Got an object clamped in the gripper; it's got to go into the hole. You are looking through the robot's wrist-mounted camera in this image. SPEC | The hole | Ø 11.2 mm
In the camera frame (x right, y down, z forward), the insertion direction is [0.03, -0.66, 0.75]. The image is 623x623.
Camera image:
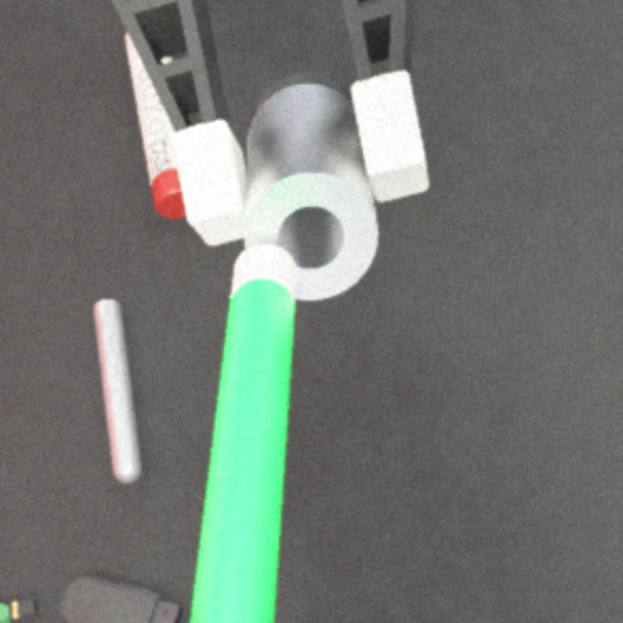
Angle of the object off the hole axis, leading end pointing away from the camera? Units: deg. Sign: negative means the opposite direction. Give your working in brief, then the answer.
Leading end at [265, 269]
50 mm back along its center line: [249, 447]
If it were straight, that would be at [265, 423]
The difference has a component of 24.9 px away from the camera
At about 6.02 px/mm, that's 24.9 / 6.02 = 4.1 mm
Its rear end leans asin(4.1 / 50) = 5° that way, so its leading end points towards the camera
So: -5
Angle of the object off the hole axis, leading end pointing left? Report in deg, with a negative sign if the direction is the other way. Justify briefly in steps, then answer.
Leading end at [265, 269]
50 mm back along its center line: [249, 447]
If it were straight, that would be at [265, 423]
The difference has a component of 17.1 px left
At about 6.94 px/mm, that's 17.1 / 6.94 = 2.5 mm
Its rear end leans asin(2.5 / 50) = 3° that way, so its leading end points right
So: -3
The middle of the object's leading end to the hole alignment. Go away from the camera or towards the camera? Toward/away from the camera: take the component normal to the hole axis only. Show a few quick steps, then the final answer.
Leading end at [265, 269], hole at [310, 238]
Gap along the axis ≈ 0.6 mm
Pushed straight in, it lands at [265, 268]
Its miss has a component of 28.6 px away from the camera
Scale that way ≈ 5.65 px/mm
Offset = 28.6 / 5.65 = 5.1 mm
So: Towards
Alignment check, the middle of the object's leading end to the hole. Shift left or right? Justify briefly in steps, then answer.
Leading end at [265, 269], hole at [310, 238]
Gap along the axis ≈ 0.6 mm
Pushed straight in, it lands at [265, 268]
Its miss has a component of 45.6 px left
Scale that way ≈ 5.96 px/mm
Offset = 45.6 / 5.96 = 7.7 mm
So: Right
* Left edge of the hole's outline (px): [277, 239]
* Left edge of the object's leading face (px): [241, 270]
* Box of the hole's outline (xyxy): [277, 205, 344, 269]
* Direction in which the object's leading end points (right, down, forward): [0.07, -0.72, 0.69]
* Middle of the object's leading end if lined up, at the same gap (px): [310, 239]
